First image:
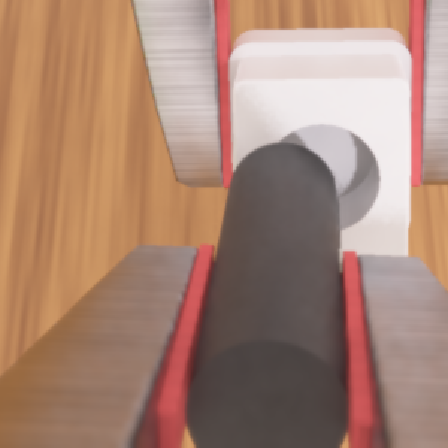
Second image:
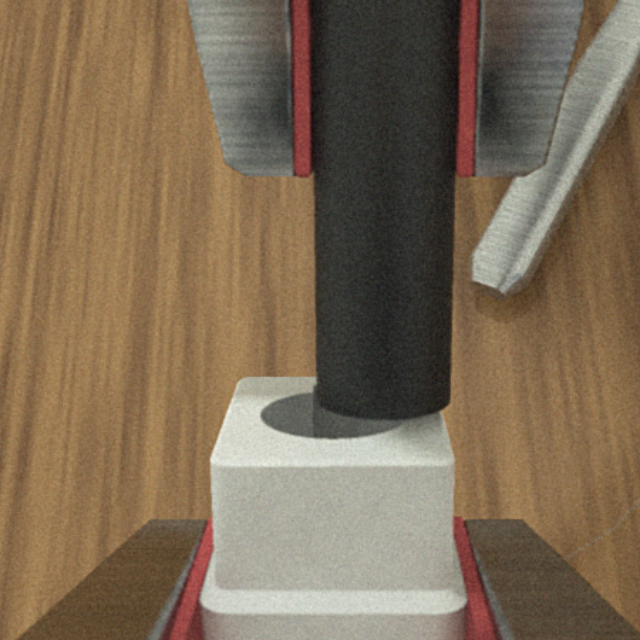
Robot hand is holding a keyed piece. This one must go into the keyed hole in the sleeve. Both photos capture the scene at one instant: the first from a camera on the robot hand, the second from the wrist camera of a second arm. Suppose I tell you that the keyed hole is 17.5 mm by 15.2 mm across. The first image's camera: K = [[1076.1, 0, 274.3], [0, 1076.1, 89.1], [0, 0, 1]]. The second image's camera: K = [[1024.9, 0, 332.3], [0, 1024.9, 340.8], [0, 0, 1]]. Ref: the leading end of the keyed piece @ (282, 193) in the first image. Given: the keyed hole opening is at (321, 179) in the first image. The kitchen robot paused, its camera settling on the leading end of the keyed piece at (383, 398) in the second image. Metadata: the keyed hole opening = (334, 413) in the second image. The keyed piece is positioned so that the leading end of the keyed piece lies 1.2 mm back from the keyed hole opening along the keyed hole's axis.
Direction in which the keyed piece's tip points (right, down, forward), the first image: [0.03, -0.28, 0.96]
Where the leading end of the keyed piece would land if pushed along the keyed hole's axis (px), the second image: (383, 409)
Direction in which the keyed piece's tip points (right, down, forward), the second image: [0.01, 0.97, 0.26]
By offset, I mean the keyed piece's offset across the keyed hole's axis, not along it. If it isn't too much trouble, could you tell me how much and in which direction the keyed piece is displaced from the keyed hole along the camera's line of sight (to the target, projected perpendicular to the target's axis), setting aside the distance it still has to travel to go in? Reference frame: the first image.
1.5 mm away from the camera
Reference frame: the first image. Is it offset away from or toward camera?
Away
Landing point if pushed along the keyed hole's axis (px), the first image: (283, 190)
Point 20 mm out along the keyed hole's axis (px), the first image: (323, 243)
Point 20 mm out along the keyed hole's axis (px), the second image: (332, 220)
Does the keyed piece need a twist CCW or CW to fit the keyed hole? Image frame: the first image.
It needs a 3° twist CCW.
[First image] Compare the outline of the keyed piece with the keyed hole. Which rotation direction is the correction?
Counterclockwise
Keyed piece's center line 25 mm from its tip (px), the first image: (276, 279)
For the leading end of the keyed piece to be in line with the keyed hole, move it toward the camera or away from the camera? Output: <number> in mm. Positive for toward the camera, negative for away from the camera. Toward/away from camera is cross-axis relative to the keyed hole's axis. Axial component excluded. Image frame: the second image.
1.4
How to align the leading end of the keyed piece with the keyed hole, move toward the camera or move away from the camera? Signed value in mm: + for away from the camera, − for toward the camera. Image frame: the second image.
-1.4
